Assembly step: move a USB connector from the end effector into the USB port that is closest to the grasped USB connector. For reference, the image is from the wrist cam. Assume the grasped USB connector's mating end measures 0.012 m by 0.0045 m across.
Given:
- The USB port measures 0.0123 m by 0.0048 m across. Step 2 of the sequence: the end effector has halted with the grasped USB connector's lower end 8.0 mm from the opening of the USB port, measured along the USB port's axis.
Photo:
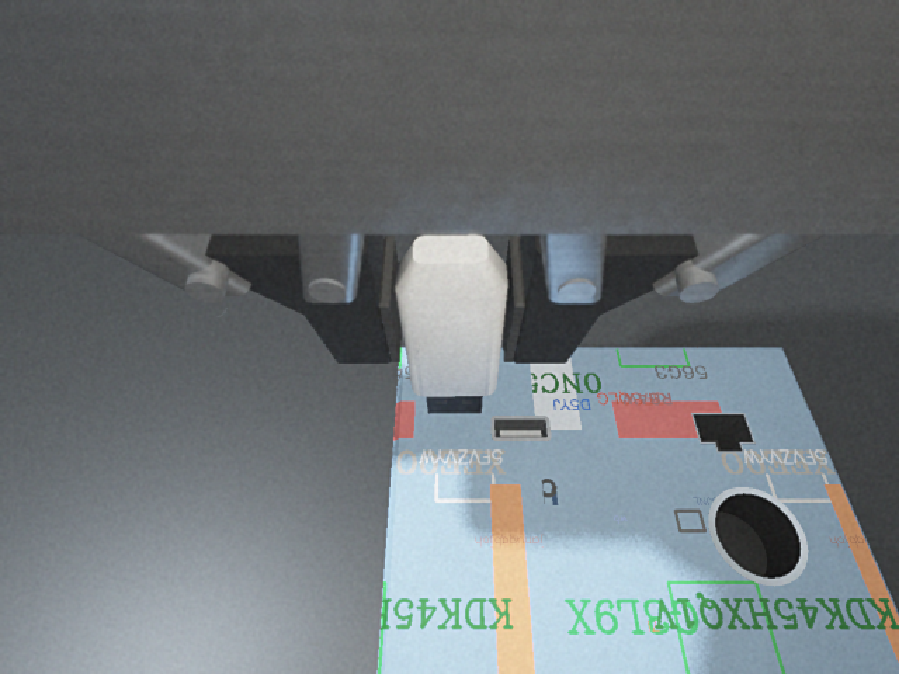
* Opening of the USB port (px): x=520, y=428
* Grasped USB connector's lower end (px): x=454, y=405
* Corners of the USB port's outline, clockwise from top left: x=494, y=418, x=545, y=418, x=547, y=437, x=495, y=437
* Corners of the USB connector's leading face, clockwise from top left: x=428, y=396, x=481, y=395, x=481, y=413, x=428, y=414
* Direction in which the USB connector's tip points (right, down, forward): [0.02, 0.58, 0.82]
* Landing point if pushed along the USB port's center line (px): x=454, y=420
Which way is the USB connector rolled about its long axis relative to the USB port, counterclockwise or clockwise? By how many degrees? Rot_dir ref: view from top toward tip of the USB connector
0°
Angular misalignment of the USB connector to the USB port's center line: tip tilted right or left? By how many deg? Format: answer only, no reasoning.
Right, 1°
